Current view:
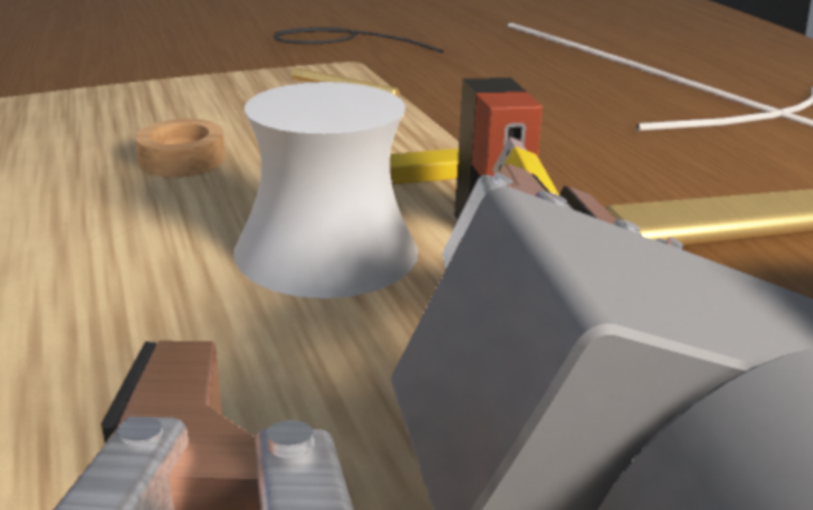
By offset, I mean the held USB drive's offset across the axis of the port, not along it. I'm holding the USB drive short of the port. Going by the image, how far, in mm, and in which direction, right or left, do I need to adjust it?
5 mm, right

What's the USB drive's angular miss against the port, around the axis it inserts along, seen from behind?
22 degrees clockwise

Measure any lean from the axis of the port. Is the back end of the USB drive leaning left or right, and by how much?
Left, 8°

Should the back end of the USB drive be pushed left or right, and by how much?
Right, 8°

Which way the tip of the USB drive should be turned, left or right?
It should be turned to the left.
